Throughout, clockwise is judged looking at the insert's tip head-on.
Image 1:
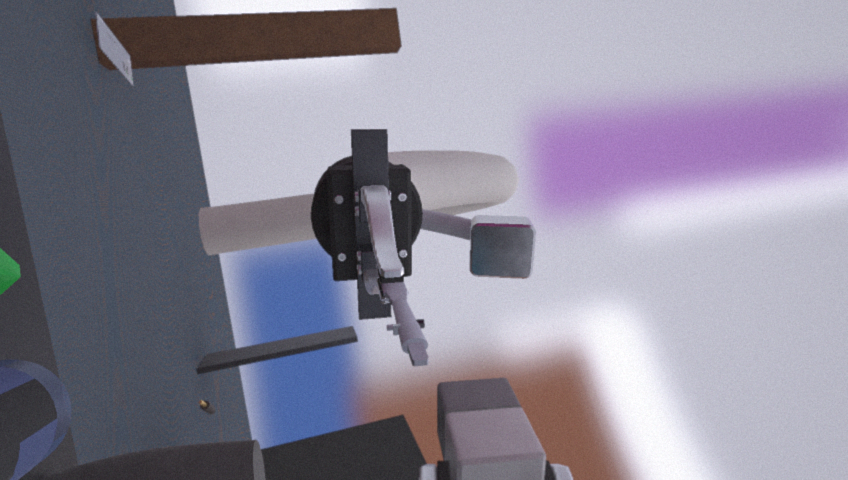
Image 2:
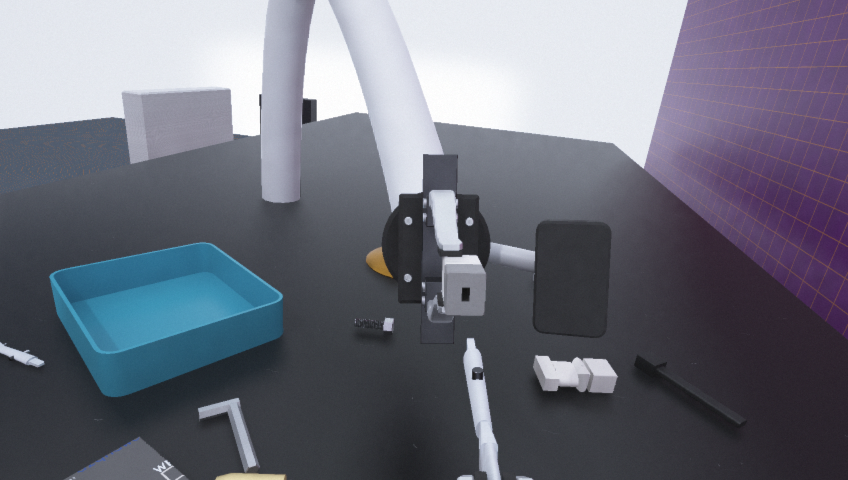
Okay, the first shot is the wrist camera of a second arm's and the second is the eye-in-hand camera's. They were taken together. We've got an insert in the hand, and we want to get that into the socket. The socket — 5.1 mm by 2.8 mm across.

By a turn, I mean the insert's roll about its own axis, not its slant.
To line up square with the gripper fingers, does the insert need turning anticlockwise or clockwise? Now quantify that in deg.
0 deg
